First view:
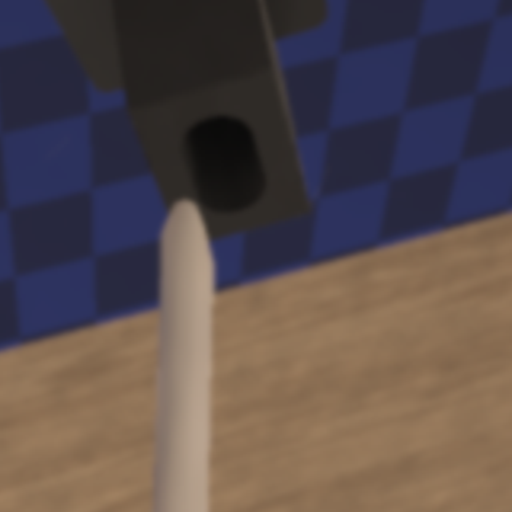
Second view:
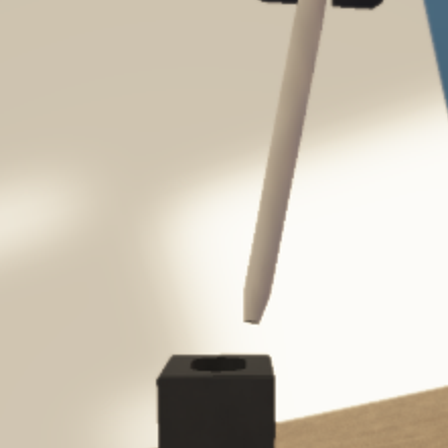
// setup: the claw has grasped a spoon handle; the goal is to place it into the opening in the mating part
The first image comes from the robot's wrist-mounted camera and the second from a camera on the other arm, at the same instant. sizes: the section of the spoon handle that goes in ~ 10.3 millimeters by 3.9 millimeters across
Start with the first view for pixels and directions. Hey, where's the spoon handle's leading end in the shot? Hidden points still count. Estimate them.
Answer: (189, 216)

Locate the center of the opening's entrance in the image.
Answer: (224, 166)

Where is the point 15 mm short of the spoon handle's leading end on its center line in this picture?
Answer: (185, 341)

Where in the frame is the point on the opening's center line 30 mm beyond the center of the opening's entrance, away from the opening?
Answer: (262, 383)

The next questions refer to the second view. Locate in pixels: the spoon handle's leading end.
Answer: (251, 322)

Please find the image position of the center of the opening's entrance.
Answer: (218, 363)

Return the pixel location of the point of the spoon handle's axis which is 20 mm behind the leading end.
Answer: (278, 177)

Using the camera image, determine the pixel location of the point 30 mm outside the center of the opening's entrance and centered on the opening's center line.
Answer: (217, 139)

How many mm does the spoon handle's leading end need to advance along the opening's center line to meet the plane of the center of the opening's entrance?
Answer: 5.9 mm

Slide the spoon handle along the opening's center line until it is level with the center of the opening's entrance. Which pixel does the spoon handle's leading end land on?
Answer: (251, 363)

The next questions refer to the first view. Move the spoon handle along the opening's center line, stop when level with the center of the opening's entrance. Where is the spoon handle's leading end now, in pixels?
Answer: (182, 177)

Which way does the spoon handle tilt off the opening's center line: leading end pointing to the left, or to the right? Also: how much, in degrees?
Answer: 9° right

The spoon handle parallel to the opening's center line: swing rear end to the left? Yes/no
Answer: no

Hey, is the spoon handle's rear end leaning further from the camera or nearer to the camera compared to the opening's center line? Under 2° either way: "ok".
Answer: further

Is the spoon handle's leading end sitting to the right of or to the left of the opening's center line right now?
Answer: left

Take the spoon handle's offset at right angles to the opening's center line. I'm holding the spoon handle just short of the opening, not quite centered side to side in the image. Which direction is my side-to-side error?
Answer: Leftward.

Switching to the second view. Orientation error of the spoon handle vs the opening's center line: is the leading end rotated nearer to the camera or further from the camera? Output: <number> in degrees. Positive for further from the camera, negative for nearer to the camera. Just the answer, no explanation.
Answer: -9

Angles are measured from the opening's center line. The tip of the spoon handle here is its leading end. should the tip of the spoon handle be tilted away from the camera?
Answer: yes
